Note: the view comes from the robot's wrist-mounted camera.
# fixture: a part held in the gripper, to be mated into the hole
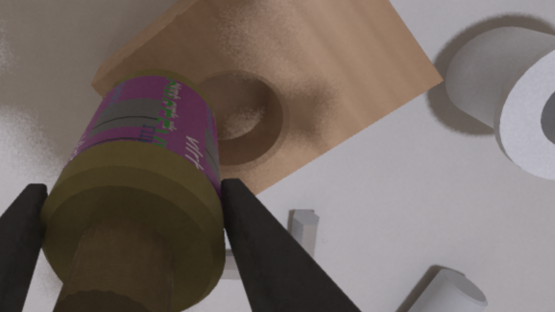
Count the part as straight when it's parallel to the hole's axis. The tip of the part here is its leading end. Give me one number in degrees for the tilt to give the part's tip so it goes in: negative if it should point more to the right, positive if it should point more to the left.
+5.7°
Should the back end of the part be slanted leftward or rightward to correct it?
It should be slanted rightward.
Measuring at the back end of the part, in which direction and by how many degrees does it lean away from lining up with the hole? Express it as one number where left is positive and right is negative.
+5.7°
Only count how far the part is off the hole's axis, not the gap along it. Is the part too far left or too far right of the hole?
left
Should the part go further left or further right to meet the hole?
right
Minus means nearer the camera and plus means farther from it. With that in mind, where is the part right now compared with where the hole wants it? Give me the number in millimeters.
-12.1 mm
